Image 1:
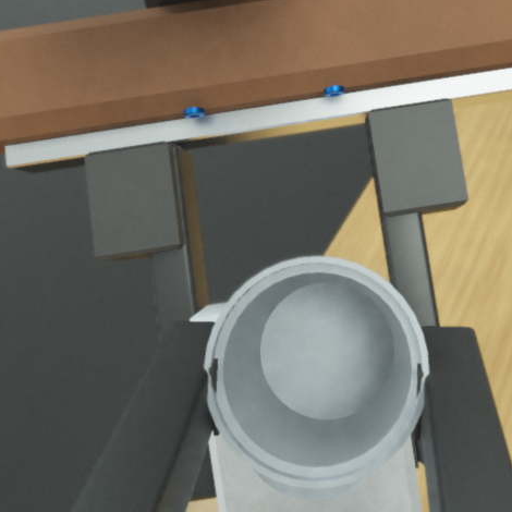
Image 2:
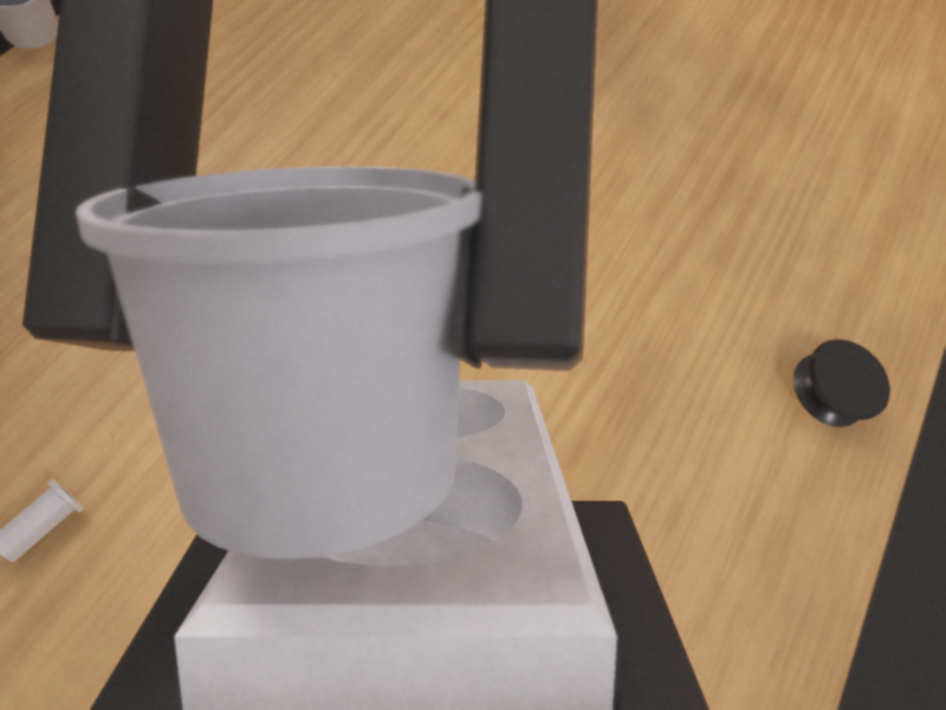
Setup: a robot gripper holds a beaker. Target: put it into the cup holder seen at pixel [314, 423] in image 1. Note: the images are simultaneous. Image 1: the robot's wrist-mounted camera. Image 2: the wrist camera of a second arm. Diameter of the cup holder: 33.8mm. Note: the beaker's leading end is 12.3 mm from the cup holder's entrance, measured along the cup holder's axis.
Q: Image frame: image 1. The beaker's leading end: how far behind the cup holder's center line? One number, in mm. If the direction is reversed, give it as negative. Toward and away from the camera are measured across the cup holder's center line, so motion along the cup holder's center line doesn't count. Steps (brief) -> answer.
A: Image 1: leading end at (327, 349), cup holder at (314, 423)
Image 2: leading end at (321, 471), cup holder at (399, 500)
Let g be the gap along the axis, d the offset away from image 1's camera, and s the offset to the right in image 1
s ≈ -0.6 mm
In image 1 it looks -14.2 mm out along the axis: 0.35 g + 0.94 d + 0.01 s = -14.2
In image 2 it looks 3.3 mm out along the axis: 0.9 g + 0.39 d + 0.19 s = 3.3
Solving: g = 12.3 mm, d = -19.7 mm
So: -19.7
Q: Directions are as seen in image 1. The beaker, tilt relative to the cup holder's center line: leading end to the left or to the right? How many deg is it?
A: 2 deg right
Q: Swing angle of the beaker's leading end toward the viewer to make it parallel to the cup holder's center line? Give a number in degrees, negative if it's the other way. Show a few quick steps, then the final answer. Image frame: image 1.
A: Leading end at (327, 349)
20 mm back along its center line: (320, 361)
If it were straight, that would be at (320, 379)
The difference has a component of 16.6 px toward the viewer
At about 5.88 px/mm, that's 16.6 / 5.88 = 2.8 mm
Its rear end leans asin(2.8 / 20) = 8° that way, so its leading end points away from the viewer
So: 8
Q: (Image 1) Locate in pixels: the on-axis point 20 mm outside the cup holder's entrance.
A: (306, 462)
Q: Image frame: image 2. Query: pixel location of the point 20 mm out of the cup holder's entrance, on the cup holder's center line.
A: (396, 359)
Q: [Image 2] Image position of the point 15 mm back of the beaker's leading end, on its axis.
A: (307, 341)
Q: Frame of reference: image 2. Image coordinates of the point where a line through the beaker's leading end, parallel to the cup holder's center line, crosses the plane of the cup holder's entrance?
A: (326, 574)
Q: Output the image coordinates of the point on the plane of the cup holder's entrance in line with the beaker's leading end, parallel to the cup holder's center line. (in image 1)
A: (330, 335)
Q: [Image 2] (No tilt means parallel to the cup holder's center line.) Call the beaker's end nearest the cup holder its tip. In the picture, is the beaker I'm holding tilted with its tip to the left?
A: No
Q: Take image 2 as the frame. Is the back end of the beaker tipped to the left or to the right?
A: left
